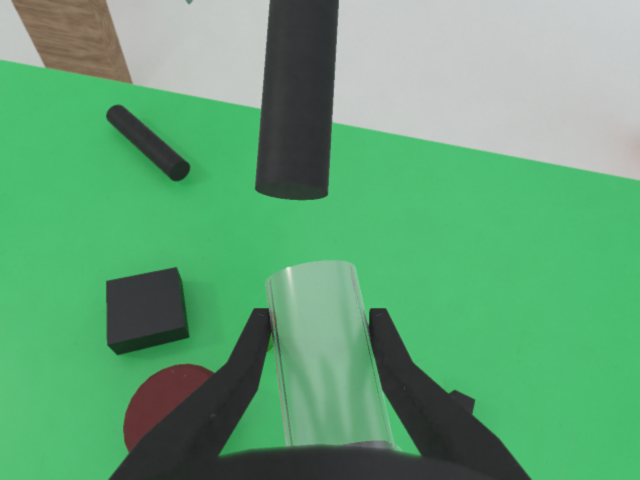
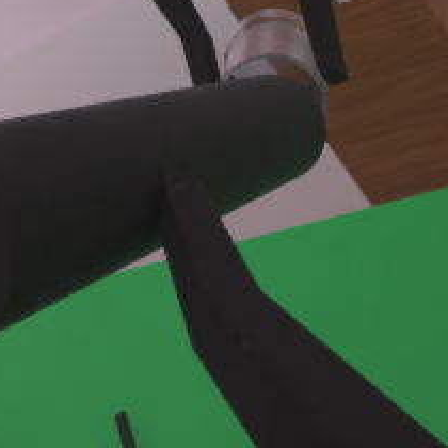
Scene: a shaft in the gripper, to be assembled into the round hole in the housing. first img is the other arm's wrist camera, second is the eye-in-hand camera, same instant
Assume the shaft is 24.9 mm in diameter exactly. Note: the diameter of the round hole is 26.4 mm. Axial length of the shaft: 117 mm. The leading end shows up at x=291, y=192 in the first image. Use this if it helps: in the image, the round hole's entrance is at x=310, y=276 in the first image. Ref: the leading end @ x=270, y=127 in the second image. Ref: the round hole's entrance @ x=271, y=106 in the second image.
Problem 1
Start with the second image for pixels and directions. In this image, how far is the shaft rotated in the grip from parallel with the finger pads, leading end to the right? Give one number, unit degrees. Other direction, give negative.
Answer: +36

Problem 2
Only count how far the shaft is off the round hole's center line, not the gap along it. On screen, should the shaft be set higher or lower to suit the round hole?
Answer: lower

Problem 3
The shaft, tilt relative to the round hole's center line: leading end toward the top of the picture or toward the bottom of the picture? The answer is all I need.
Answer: down

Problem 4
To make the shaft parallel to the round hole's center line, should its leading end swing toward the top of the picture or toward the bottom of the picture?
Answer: up
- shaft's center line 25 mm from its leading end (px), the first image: x=296, y=121
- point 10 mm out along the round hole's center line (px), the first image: x=305, y=247
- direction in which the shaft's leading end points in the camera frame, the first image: [-0.06, 0.99, -0.12]
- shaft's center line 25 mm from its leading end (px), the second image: x=229, y=141
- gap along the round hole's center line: 29.7 mm
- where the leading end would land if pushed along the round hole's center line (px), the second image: x=272, y=95
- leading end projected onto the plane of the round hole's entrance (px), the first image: x=305, y=275

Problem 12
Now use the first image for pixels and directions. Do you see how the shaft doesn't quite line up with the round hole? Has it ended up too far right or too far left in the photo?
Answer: It's ended up too far left.

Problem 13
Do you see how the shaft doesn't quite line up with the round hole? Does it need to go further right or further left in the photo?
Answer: It needs to go further right.
